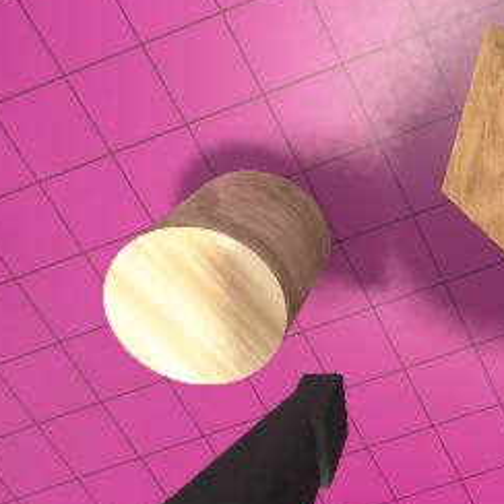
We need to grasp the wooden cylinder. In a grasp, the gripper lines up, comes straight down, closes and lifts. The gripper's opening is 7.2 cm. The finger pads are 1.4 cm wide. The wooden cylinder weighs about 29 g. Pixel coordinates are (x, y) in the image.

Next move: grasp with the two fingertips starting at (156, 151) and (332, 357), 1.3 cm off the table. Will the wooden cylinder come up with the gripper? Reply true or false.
true
